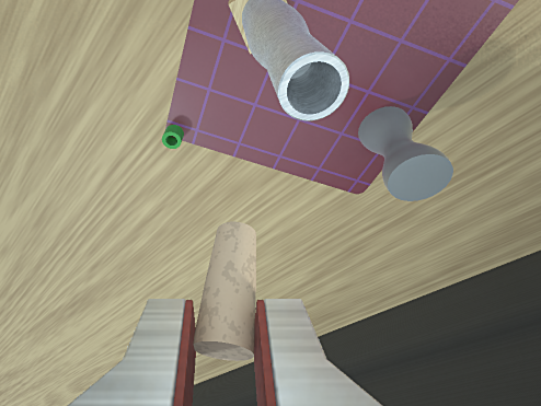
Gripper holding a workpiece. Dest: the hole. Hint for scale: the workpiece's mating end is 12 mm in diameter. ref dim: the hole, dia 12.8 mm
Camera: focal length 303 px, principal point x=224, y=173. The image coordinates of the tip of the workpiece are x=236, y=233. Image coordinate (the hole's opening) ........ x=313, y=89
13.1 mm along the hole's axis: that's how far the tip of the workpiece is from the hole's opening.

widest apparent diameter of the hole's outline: 58 px
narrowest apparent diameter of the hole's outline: 49 px
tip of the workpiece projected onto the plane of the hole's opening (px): x=235, y=201
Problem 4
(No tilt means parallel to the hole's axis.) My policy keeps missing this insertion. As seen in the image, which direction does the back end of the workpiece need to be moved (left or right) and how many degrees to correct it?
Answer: Right, 10 degrees
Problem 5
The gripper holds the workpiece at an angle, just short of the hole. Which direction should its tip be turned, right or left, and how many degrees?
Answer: Left, 10 degrees
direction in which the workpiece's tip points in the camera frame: [0.13, -0.71, 0.69]
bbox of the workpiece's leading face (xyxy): [217, 221, 256, 244]
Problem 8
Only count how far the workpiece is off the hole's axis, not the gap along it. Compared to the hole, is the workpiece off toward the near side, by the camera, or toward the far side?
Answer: Toward the far side, 28 mm.
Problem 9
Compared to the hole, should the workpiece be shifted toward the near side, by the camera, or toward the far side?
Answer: Toward the near side, 28 mm.
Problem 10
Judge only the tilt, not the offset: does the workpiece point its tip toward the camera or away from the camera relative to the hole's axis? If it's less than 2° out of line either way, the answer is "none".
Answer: toward
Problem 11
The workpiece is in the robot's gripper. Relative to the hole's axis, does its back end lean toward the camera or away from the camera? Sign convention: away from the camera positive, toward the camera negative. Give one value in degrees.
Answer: 9
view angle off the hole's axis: 25°
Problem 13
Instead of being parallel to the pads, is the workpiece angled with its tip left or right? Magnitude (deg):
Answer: right, 7°
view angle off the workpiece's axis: 57°
